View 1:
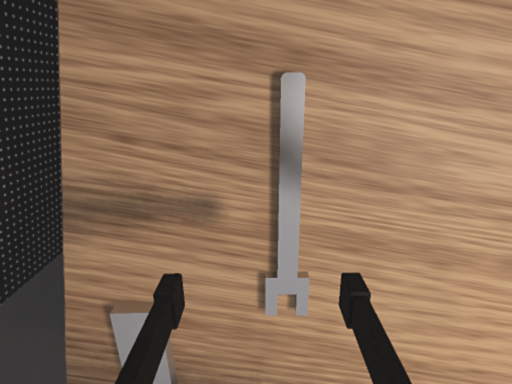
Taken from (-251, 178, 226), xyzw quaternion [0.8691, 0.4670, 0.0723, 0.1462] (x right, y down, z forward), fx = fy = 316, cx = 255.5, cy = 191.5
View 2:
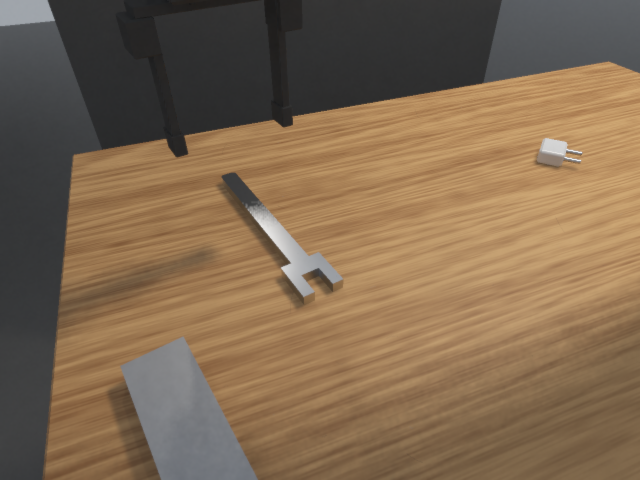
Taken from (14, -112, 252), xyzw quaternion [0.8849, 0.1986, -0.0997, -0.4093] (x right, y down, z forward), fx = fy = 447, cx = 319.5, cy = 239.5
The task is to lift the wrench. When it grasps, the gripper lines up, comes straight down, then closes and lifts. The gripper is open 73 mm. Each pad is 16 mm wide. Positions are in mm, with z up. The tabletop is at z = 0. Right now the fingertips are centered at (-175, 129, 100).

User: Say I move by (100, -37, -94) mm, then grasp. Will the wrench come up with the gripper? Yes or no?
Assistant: No

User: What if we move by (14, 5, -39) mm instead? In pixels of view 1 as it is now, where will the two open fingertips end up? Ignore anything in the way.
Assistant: (219, 263) and (342, 262)

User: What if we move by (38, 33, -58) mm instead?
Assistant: (278, 253) and (390, 252)
